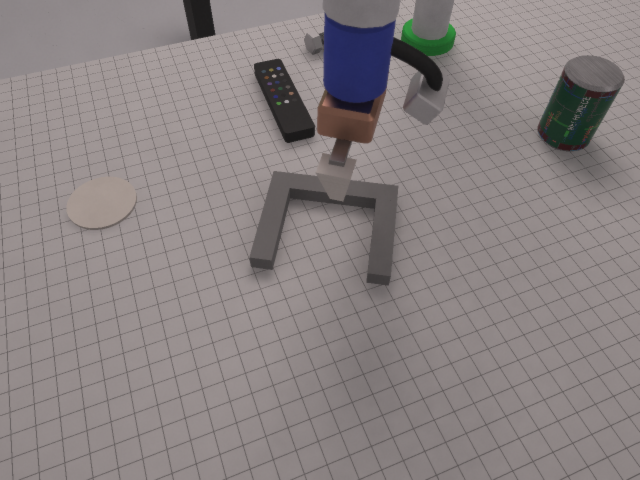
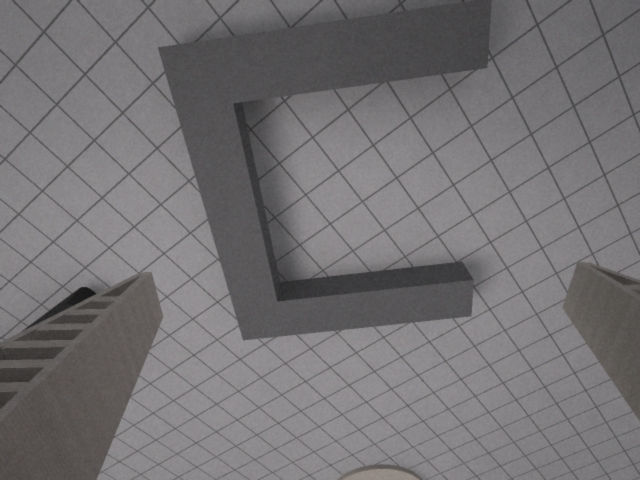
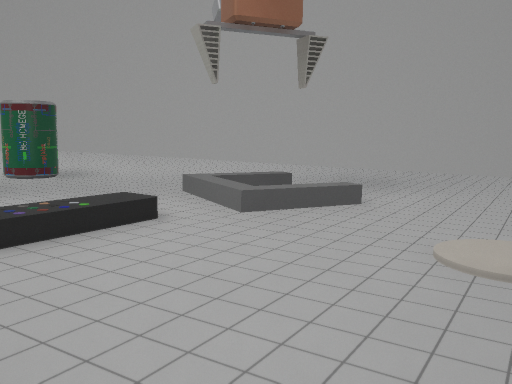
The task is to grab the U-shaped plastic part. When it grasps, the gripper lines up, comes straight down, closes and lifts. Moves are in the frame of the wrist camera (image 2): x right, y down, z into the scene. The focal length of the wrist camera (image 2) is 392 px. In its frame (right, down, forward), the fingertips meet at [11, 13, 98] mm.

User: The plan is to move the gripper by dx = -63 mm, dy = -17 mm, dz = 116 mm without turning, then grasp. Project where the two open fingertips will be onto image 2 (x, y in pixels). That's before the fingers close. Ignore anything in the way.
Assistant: [130, 233] and [318, 229]

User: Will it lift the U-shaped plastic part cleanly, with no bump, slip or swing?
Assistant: Yes.
